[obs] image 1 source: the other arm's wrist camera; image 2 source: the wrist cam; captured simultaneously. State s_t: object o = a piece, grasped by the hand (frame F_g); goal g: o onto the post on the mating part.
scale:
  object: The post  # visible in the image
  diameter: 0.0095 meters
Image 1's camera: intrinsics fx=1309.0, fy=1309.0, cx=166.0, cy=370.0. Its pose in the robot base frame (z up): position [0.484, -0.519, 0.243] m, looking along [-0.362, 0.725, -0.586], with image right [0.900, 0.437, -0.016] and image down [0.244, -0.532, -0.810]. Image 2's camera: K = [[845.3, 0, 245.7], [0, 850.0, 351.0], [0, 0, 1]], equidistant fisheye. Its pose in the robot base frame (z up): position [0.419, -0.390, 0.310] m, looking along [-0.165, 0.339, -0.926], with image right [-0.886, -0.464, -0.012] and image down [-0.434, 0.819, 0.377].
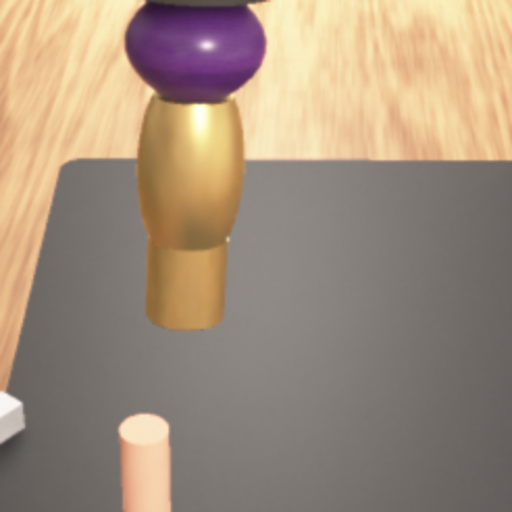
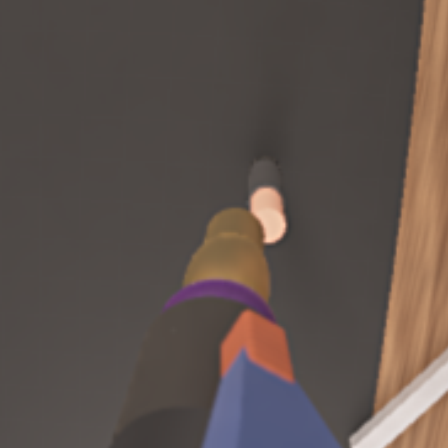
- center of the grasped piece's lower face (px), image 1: (184, 315)
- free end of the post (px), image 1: (144, 429)
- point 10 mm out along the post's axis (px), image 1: (142, 387)
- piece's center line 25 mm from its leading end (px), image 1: (189, 180)
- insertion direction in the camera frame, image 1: [0.02, 0.81, 0.59]
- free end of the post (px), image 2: (267, 225)
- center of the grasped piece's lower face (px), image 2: (236, 234)
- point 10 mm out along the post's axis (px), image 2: (268, 234)
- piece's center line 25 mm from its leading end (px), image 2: (227, 282)
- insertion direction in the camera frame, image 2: [0.01, -0.38, 0.93]
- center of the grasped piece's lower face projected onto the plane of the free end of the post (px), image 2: (238, 207)
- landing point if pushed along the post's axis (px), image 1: (185, 444)
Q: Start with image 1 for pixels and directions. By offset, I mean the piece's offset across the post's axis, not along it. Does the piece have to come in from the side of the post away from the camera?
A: No
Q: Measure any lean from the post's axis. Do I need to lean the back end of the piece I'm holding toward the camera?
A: Yes.
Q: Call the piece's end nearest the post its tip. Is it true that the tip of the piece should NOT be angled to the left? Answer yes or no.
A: yes
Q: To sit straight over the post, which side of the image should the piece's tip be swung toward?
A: Right
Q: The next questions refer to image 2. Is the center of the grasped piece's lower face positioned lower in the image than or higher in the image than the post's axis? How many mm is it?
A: 5 mm higher
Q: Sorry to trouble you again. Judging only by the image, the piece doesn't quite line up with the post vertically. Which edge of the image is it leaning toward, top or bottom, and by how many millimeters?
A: Top, 5 mm
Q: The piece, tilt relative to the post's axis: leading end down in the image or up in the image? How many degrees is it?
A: 9° up
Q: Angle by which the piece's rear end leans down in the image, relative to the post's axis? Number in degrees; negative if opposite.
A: 9
